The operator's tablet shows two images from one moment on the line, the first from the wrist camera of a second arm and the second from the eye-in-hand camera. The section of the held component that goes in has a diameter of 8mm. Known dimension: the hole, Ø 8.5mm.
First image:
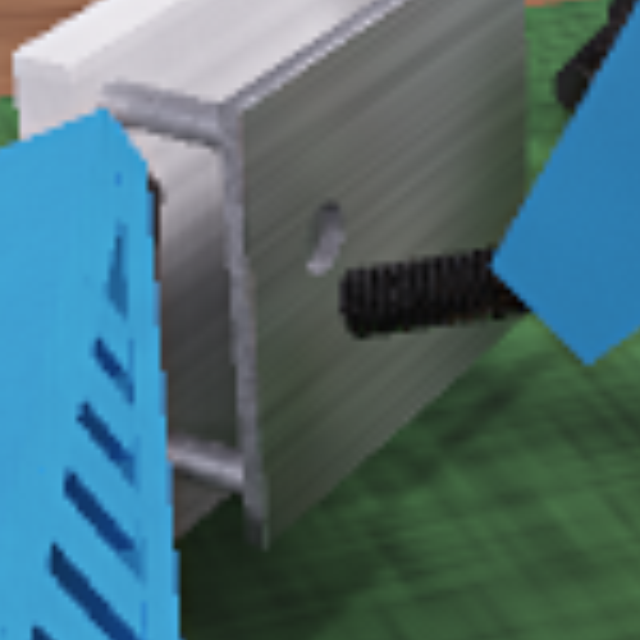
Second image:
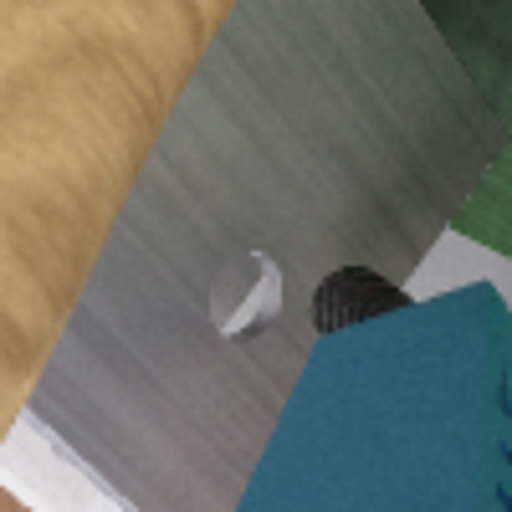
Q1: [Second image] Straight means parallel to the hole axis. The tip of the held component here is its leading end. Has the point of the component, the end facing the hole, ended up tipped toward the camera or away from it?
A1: Away from it
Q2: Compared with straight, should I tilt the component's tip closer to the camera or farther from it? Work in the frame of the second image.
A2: Closer to the camera.
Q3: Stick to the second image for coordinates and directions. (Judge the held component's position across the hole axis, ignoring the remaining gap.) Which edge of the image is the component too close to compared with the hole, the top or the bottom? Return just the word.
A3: top
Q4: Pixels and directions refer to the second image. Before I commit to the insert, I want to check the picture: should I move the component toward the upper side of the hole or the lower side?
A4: Move it toward the lower side in the picture.
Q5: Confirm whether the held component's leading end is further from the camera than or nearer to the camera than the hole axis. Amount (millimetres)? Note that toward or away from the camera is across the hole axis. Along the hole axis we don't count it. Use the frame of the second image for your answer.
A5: Further, 6 mm
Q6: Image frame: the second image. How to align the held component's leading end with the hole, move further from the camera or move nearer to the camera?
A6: Nearer
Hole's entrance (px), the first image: (323, 237)
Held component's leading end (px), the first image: (353, 304)
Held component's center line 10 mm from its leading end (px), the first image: (435, 292)
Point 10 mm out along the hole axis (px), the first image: (400, 256)
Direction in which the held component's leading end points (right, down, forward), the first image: [-0.91, 0.09, 0.41]
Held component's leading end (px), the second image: (349, 305)
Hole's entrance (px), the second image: (246, 295)
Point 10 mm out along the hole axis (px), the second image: (317, 317)
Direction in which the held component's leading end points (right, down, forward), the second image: [-0.45, -0.31, 0.83]
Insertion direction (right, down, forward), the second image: [-0.73, -0.22, 0.65]
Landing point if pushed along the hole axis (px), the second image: (302, 291)
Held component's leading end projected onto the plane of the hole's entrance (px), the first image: (302, 290)
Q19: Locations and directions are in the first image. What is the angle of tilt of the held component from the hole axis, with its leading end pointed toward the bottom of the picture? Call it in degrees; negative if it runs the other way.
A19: 20
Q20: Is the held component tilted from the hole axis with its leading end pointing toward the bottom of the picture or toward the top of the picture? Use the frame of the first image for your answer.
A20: Down
